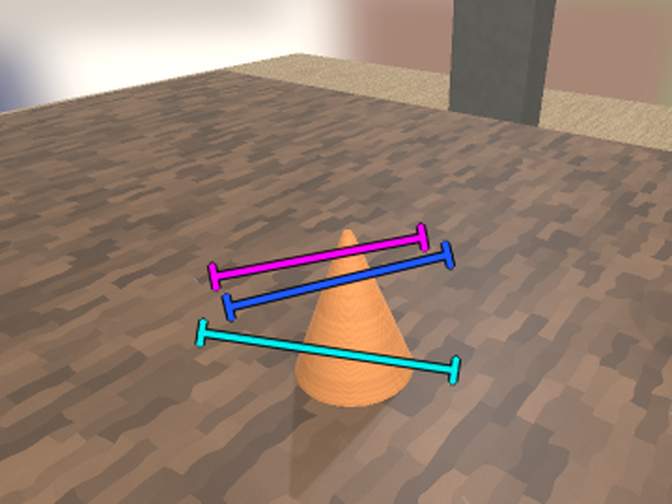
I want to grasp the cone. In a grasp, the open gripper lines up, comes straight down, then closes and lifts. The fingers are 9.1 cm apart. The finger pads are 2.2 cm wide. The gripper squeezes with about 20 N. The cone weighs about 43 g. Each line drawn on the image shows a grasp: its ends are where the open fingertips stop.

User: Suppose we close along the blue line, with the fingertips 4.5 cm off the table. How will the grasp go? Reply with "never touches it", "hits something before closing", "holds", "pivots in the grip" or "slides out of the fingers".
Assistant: holds
